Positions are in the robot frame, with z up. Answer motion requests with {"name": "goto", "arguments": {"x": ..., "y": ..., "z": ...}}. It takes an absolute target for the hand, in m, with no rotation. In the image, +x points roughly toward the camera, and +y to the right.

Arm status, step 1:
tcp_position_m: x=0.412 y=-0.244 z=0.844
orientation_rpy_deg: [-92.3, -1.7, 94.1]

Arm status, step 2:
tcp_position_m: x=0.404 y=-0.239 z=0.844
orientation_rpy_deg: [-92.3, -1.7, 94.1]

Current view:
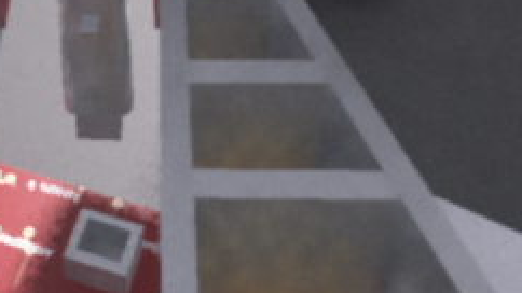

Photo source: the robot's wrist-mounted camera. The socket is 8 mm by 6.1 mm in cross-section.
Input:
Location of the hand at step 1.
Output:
x=0.412 y=-0.244 z=0.844
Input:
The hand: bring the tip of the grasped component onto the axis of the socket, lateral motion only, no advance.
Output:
{"name": "goto", "arguments": {"x": 0.407, "y": -0.238, "z": 0.844}}
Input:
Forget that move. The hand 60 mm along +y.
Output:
{"name": "goto", "arguments": {"x": 0.404, "y": -0.179, "z": 0.844}}
